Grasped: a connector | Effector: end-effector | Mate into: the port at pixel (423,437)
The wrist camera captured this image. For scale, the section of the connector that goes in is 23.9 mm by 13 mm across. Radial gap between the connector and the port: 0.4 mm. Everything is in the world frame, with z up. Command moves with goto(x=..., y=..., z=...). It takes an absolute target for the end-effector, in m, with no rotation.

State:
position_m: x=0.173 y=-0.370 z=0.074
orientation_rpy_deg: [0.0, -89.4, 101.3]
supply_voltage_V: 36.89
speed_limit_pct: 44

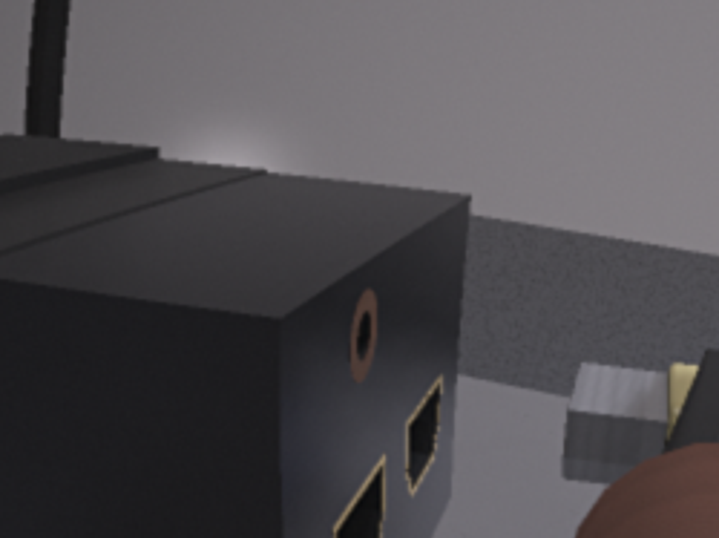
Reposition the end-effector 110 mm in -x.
goto(x=0.063, y=-0.370, z=0.074)
